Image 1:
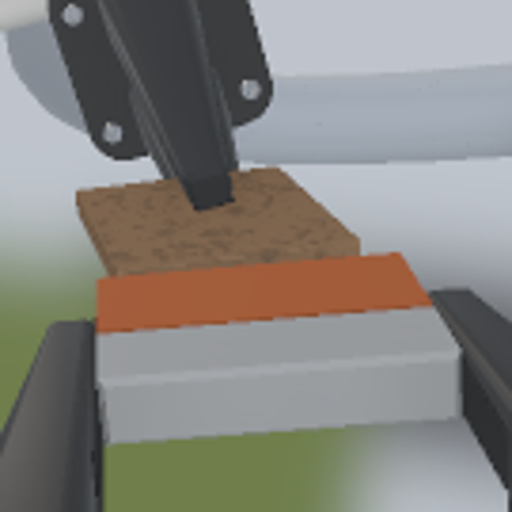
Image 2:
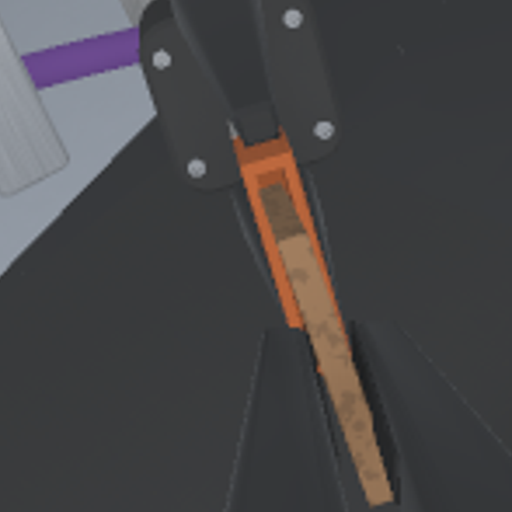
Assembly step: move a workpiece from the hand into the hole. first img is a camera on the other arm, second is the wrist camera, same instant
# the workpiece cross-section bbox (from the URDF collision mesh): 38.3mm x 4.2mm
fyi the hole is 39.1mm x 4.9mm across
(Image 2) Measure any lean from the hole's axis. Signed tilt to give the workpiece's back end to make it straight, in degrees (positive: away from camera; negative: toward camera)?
+11°
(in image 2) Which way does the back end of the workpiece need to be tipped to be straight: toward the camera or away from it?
The back end needs to be tipped away from the camera.
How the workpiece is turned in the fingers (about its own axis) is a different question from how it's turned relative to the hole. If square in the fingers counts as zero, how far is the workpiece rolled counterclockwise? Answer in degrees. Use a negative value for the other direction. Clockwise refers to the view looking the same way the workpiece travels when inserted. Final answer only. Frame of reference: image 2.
15
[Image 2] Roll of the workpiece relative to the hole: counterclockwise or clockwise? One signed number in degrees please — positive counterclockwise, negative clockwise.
2
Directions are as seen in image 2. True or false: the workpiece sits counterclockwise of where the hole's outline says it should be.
True.
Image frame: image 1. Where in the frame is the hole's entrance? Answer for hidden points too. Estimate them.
(248, 293)
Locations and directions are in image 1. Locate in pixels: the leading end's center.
(241, 268)
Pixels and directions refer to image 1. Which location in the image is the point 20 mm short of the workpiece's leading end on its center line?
(204, 222)
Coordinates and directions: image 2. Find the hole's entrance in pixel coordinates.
(299, 270)
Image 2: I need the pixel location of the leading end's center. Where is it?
(306, 291)
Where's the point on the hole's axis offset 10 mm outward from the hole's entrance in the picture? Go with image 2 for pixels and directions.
(307, 296)
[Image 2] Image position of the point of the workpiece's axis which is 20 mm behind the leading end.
(321, 329)
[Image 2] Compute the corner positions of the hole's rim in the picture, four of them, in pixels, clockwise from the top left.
(255, 175), (283, 167), (340, 360), (314, 367)
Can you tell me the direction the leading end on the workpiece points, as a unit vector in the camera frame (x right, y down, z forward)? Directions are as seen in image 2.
[0.07, -0.12, 0.99]
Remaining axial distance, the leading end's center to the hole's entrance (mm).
8 mm
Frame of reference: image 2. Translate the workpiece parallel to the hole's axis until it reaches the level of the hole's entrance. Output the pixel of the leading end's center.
(299, 270)
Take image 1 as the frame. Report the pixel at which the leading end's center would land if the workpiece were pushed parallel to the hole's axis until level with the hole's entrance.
(248, 293)
